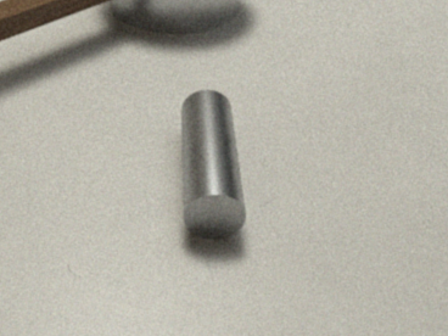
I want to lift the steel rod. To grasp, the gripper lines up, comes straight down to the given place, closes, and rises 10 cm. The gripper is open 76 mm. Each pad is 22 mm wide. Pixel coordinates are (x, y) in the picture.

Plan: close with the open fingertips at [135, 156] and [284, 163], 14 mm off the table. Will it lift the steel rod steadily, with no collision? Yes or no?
Yes
